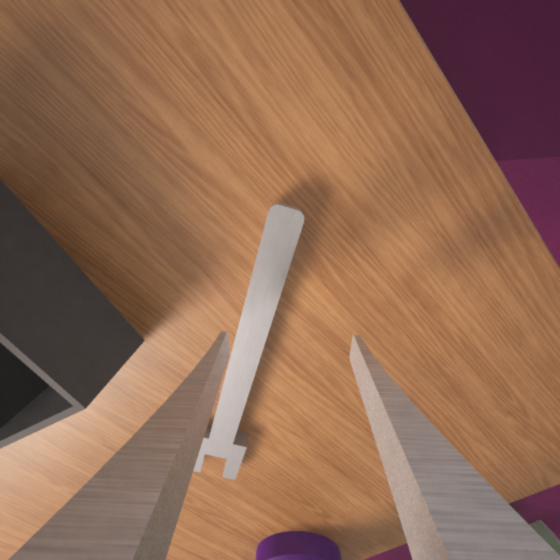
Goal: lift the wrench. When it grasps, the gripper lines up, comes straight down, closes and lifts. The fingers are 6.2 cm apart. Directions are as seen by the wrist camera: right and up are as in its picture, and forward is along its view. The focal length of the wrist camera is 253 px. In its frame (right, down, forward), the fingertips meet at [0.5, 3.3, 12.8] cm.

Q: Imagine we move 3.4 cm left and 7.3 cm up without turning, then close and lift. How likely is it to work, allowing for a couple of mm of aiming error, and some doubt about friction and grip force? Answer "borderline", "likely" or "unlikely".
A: unlikely

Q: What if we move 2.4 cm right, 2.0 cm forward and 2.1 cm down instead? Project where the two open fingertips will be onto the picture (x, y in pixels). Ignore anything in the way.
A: [276, 369] and [382, 372]

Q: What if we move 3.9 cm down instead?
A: [228, 418] and [351, 423]

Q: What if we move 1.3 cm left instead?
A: [203, 342] and [325, 346]
